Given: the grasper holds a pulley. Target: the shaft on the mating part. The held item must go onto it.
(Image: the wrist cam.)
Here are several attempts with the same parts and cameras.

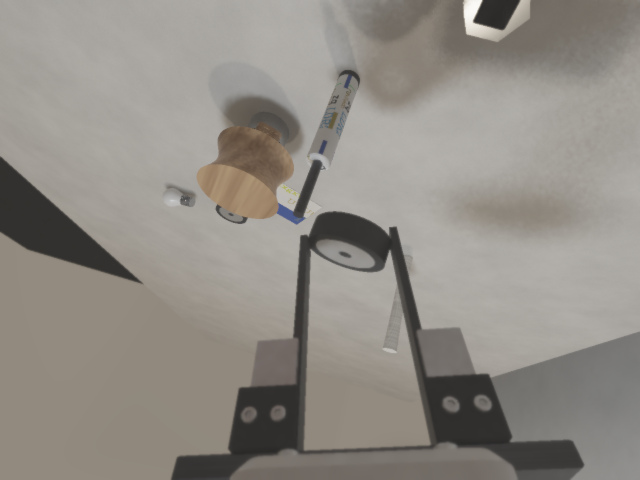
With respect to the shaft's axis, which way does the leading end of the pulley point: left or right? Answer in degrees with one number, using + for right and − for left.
+3
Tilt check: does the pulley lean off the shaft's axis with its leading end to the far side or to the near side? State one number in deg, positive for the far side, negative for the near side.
-7
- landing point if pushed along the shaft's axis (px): (355, 223)
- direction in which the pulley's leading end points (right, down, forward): [0.34, -0.87, 0.36]

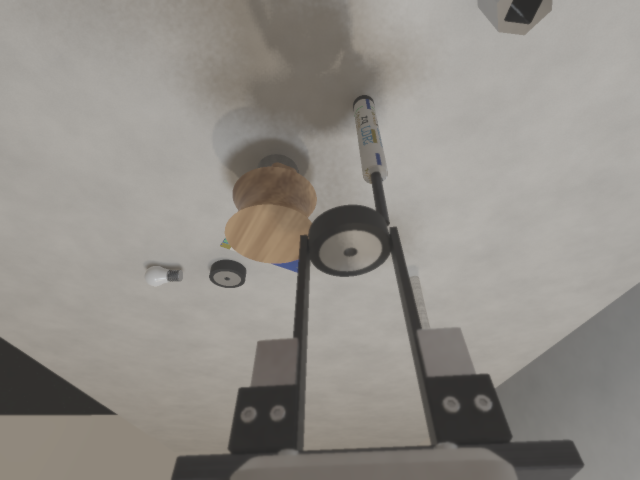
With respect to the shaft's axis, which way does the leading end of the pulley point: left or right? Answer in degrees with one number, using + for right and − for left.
-3
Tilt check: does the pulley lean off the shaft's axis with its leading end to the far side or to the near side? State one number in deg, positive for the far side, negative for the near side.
+2
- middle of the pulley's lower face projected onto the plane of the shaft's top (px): (346, 226)
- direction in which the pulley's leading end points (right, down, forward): [-0.07, -0.74, 0.67]

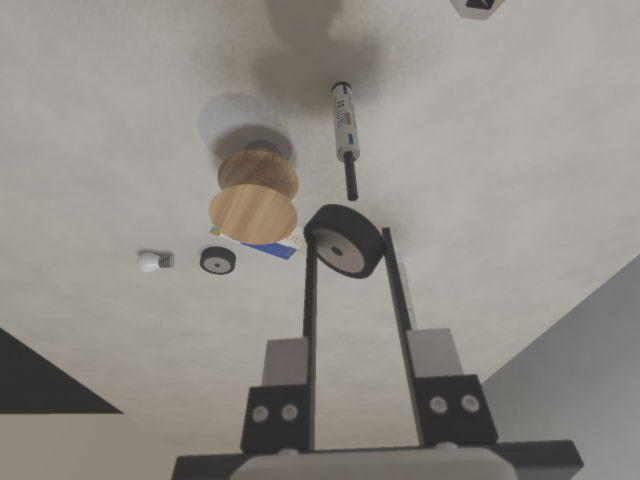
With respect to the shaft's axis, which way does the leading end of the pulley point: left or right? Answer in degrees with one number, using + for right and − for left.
+34
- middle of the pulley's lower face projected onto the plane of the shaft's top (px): (347, 200)
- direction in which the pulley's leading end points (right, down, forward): [0.54, -0.69, 0.48]

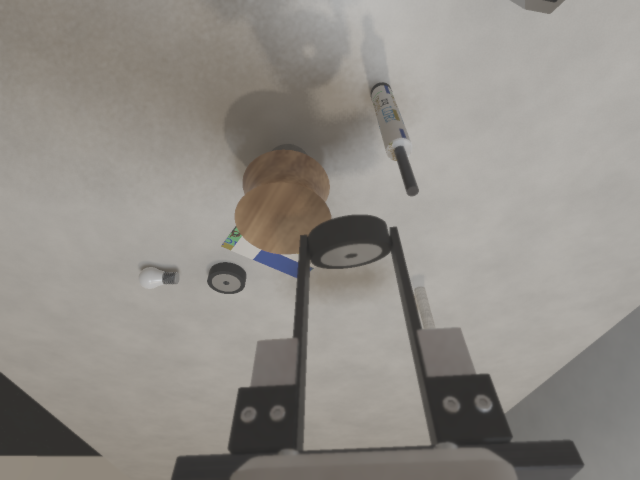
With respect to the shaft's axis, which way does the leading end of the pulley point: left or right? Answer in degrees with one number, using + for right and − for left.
-1
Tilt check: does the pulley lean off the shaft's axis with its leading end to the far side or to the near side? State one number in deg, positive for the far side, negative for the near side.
-23
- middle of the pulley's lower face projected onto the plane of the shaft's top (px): (346, 221)
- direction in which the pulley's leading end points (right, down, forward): [-0.13, -0.92, 0.38]

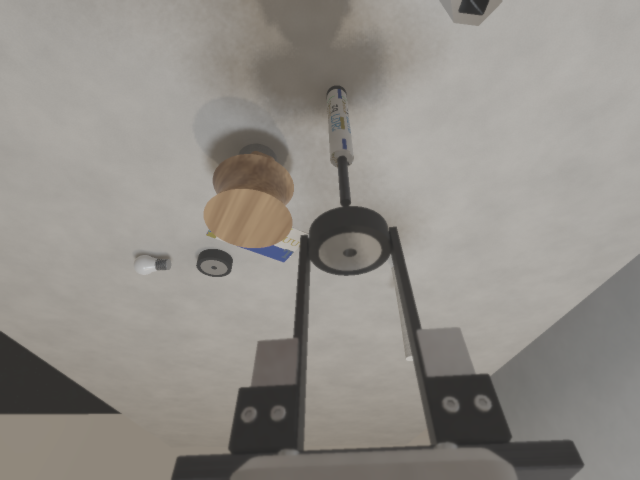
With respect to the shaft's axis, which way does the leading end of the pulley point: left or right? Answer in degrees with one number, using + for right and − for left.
0
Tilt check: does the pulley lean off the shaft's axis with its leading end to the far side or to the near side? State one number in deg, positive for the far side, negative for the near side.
0
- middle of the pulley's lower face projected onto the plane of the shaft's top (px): (345, 202)
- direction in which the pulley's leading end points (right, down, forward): [-0.02, -0.77, 0.64]

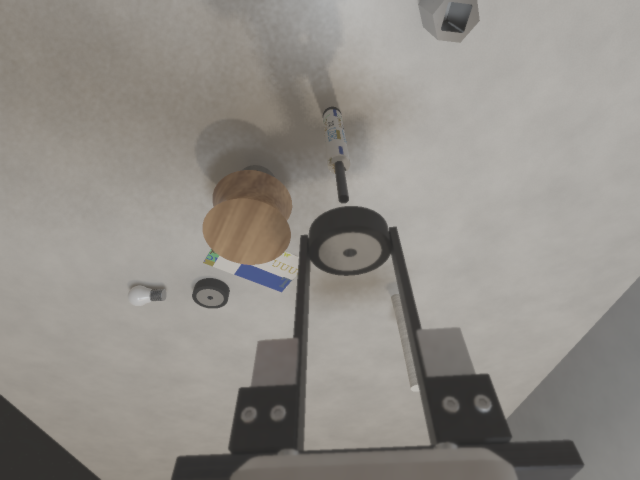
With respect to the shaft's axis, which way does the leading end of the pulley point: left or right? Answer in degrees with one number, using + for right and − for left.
+2
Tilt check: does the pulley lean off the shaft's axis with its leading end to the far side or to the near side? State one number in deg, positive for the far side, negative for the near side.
-9
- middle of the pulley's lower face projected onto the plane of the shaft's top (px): (344, 203)
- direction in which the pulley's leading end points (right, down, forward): [-0.02, -0.77, 0.64]

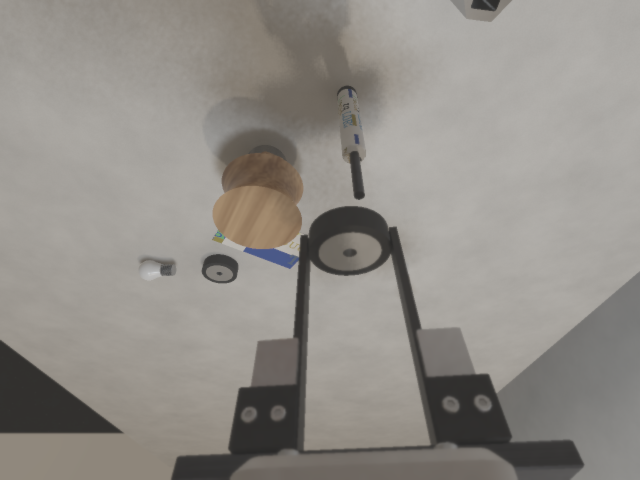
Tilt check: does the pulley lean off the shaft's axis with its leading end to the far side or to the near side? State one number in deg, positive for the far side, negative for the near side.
-3
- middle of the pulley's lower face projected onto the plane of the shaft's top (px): (345, 203)
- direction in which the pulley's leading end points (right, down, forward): [-0.02, -0.77, 0.64]

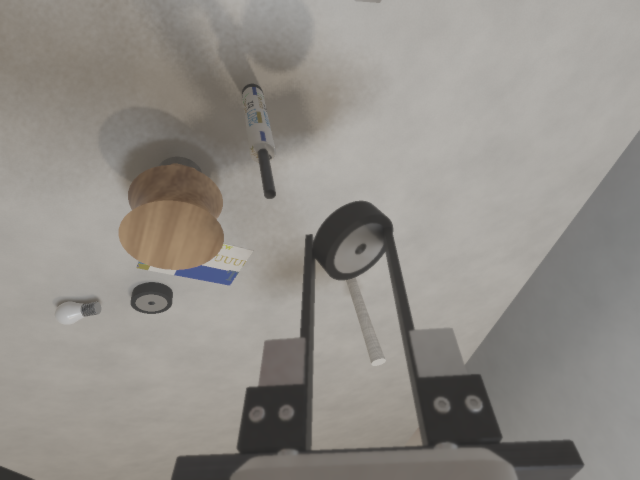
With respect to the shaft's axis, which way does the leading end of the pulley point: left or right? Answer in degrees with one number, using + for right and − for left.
-20
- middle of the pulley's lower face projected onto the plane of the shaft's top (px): (336, 209)
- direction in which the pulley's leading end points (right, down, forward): [-0.52, -0.58, 0.62]
